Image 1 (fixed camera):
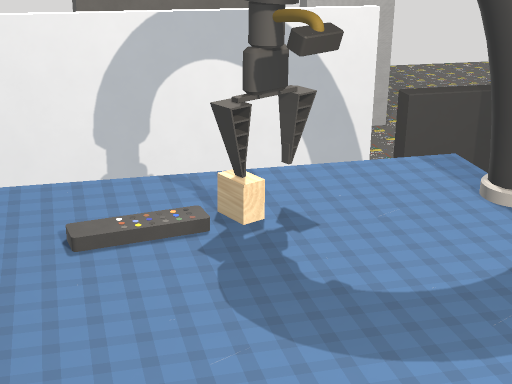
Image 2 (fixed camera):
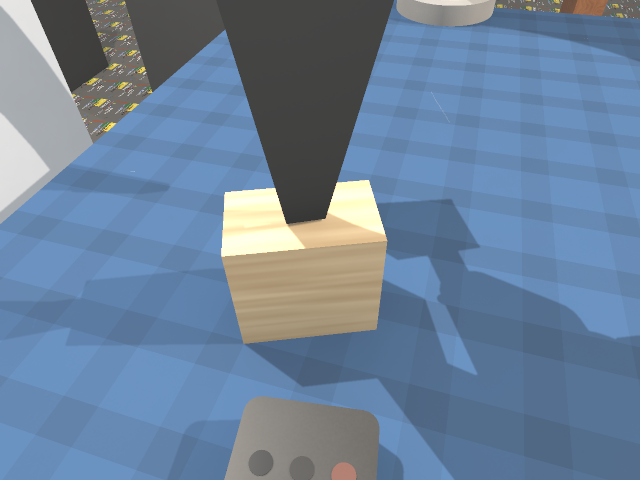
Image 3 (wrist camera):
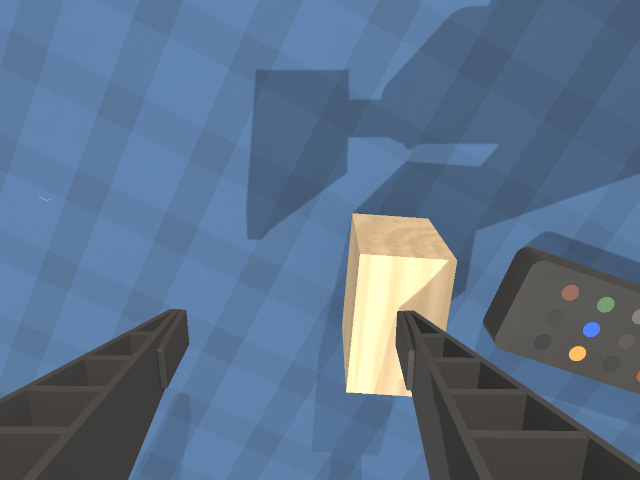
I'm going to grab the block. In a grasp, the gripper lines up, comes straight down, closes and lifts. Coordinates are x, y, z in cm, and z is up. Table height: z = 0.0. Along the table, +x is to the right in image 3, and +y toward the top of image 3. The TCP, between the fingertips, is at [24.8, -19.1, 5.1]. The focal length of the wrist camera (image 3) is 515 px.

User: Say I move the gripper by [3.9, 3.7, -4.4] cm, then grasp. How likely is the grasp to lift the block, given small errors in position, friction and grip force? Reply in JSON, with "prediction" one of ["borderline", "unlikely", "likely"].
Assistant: {"prediction": "unlikely"}
